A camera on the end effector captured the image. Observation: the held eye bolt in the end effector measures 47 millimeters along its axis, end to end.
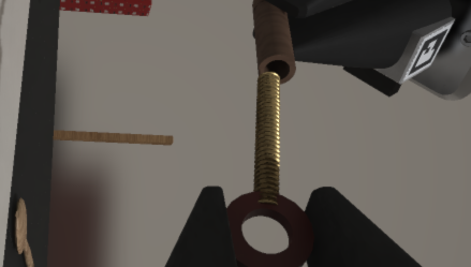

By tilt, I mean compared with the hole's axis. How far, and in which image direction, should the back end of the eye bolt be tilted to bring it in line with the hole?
5.3° to the right
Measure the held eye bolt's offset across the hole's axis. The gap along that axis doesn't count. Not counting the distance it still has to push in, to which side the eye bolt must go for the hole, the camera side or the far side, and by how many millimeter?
To the far side, 0.8 mm.
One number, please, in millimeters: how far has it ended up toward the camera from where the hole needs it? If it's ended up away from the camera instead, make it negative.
+0.8 mm
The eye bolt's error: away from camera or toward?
Toward the camera.
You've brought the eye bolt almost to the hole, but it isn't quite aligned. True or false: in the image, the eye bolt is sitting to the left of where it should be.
True
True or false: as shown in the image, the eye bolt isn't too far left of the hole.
False
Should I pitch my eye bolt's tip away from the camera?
Yes.
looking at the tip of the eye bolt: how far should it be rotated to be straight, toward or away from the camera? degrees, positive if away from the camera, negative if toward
+9.1°
